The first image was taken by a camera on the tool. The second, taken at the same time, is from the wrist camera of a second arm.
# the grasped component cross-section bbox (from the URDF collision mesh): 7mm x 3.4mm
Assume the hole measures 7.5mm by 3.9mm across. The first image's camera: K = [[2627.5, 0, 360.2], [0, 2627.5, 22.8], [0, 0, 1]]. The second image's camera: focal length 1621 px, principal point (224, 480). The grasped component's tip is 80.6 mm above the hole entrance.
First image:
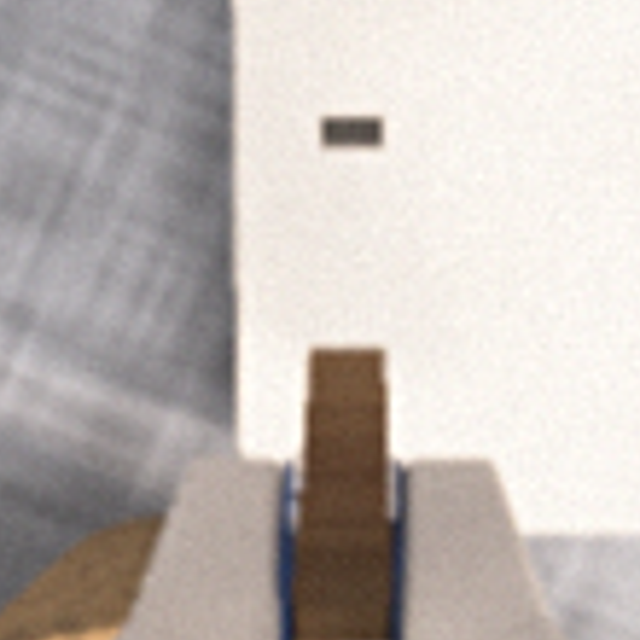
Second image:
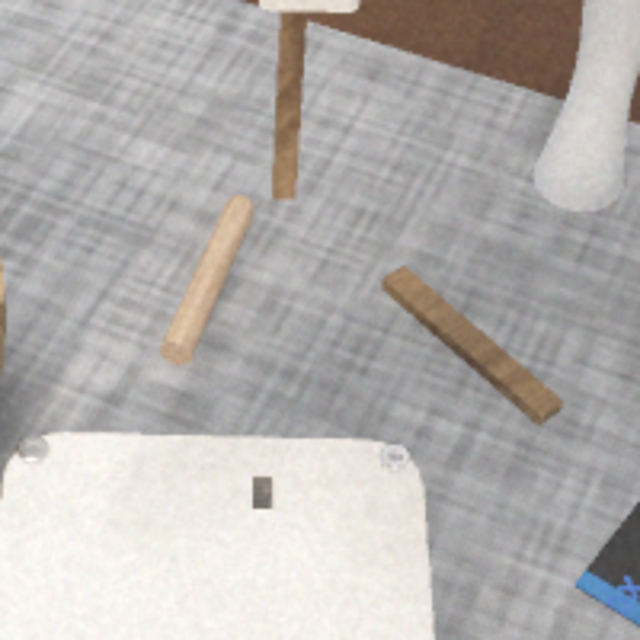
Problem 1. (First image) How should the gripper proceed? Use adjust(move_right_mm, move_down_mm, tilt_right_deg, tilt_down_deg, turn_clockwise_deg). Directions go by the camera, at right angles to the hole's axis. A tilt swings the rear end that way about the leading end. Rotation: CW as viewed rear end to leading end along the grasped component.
adjust(0.1, 0.1, 0, 0, 0)
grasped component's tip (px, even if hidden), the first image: (347, 362)
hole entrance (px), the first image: (352, 132)
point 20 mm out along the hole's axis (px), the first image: (351, 177)
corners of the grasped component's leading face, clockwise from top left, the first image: (313, 348), (381, 348), (381, 375), (313, 375)
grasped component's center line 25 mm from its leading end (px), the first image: (345, 471)
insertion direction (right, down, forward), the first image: [0.00, -0.21, 0.98]
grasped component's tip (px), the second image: (283, 186)
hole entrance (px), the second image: (262, 492)
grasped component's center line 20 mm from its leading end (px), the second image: (289, 83)
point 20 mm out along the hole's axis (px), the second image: (267, 429)
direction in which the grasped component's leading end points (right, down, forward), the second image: [-0.01, 0.59, 0.81]
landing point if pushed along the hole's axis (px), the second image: (263, 491)
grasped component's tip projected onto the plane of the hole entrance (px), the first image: (351, 131)
